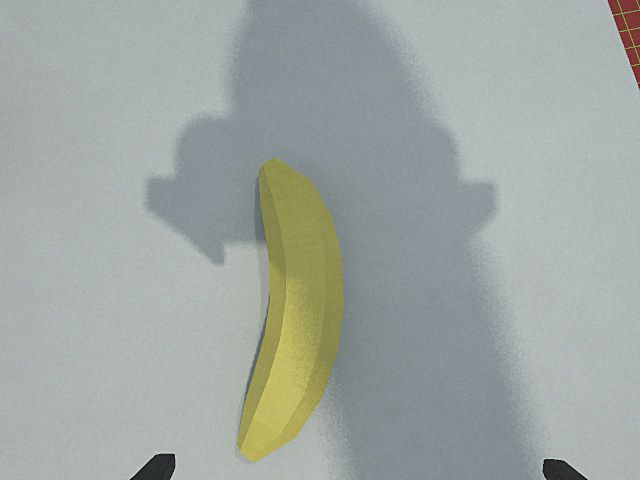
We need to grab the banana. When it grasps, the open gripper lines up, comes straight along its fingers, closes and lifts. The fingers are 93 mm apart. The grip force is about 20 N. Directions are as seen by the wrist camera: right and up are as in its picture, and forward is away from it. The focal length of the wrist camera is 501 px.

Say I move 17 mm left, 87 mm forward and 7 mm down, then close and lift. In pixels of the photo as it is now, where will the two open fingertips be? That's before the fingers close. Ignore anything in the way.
(193, 386) and (411, 389)

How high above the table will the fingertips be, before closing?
9 mm

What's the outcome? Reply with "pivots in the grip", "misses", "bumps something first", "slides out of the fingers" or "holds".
holds

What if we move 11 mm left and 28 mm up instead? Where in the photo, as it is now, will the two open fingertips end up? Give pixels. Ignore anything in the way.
(130, 349) and (497, 354)
